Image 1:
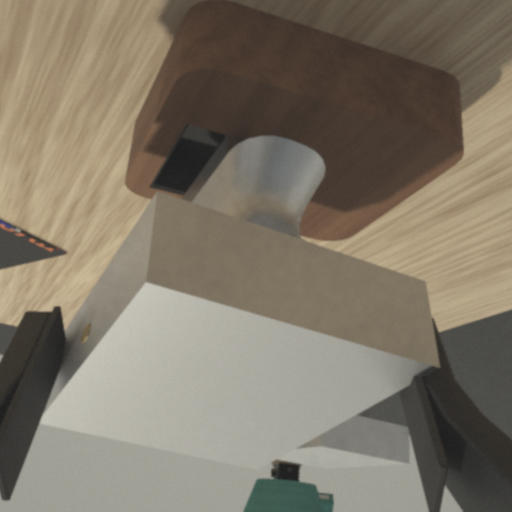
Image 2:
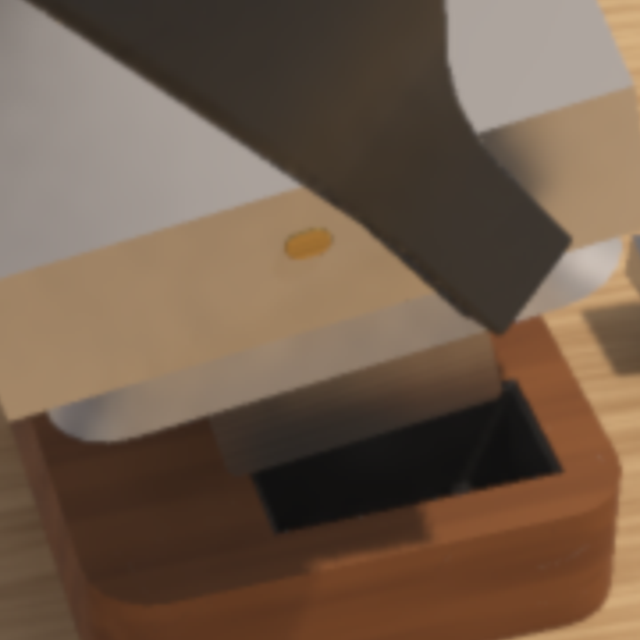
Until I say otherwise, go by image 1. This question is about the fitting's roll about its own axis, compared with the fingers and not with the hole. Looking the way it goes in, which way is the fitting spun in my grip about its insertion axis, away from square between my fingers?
Clockwise

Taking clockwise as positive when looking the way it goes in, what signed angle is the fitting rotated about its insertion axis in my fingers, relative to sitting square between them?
29°

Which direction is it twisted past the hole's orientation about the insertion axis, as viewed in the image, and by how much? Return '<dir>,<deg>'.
clockwise,5

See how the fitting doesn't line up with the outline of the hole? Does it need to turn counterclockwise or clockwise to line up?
counterclockwise

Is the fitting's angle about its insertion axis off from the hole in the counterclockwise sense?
No.

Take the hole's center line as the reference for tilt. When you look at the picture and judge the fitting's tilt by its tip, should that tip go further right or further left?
The tip should go further right.

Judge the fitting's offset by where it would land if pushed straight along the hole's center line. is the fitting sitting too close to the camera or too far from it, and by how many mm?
too close to the camera, 1.3 mm

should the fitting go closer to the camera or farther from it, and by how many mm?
farther from the camera, 1.3 mm

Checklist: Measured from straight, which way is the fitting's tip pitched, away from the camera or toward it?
The tip is pitched 12° away from the camera.

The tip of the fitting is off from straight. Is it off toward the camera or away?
away

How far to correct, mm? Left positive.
6.2 mm

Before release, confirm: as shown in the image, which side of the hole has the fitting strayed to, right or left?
Right

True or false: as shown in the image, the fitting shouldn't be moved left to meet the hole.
False
